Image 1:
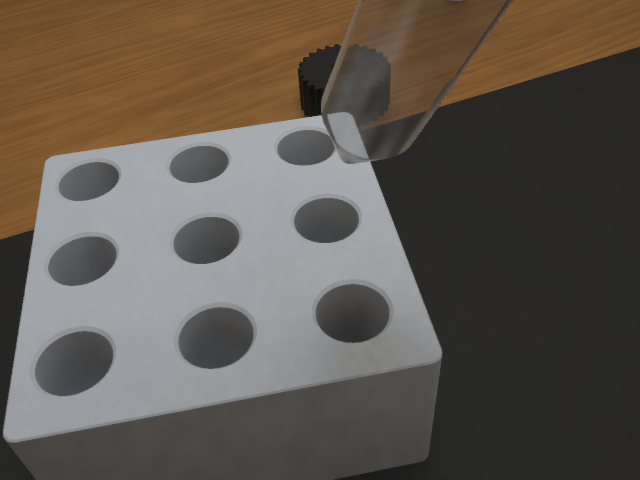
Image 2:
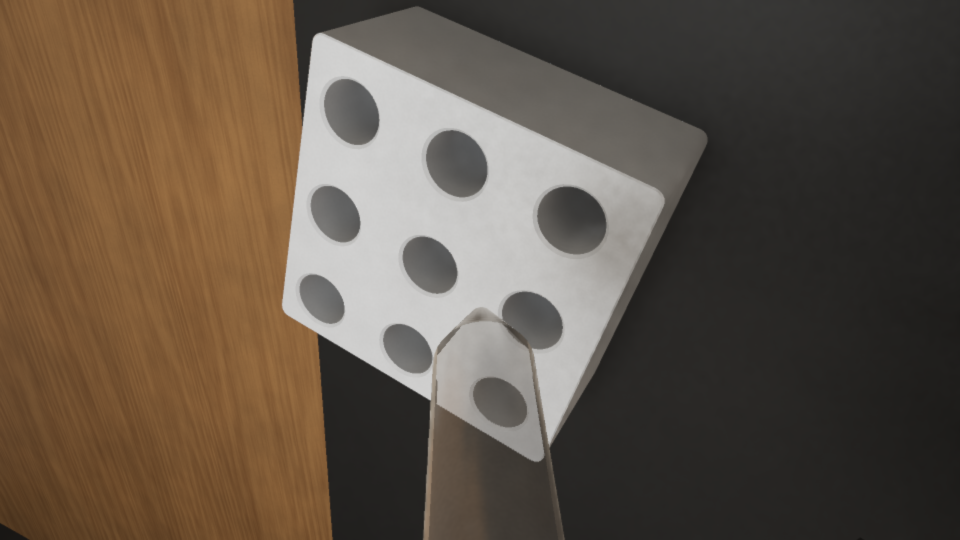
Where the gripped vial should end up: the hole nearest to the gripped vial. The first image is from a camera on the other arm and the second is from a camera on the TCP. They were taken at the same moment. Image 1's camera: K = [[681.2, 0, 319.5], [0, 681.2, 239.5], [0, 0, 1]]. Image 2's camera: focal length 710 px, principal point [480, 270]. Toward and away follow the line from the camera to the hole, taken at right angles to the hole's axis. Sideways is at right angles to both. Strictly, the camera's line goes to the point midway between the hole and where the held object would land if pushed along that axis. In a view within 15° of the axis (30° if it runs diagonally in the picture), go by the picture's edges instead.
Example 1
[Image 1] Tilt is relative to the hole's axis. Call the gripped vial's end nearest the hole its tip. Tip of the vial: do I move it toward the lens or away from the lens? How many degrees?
Toward the lens, 25°
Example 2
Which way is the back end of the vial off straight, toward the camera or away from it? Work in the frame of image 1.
Toward the camera, by 25°.
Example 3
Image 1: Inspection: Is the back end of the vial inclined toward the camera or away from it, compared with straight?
The back end is inclined 25° toward the camera.
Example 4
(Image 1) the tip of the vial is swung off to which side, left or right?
left
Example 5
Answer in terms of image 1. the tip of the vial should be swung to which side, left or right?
right
